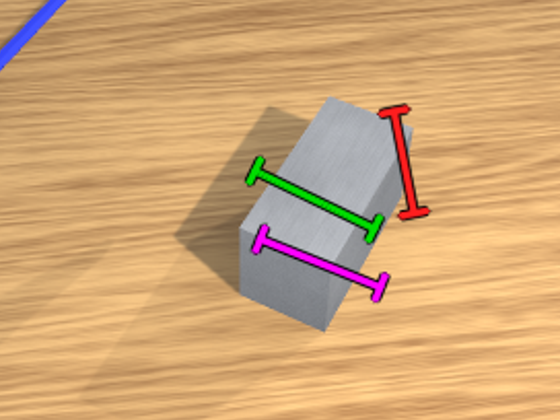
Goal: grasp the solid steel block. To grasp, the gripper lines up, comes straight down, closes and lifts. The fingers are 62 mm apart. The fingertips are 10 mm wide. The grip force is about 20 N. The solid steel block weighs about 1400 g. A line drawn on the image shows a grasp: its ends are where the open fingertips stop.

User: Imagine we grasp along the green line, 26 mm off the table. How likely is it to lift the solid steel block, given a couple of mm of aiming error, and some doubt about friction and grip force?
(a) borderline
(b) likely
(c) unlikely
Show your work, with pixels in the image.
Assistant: Open fingertips: [255, 170] and [374, 228]
Way in: clear.
The fingers overlap it by 22 mm from their tips.
Width at the pads: 42 mm
Once gripped, the pads press on it head-on.
Weight: about 1400 g
Center of mass: [327, 210], 2 mm horizontally from the middle of where it's gripped
The pads can hold that.
Answer: b
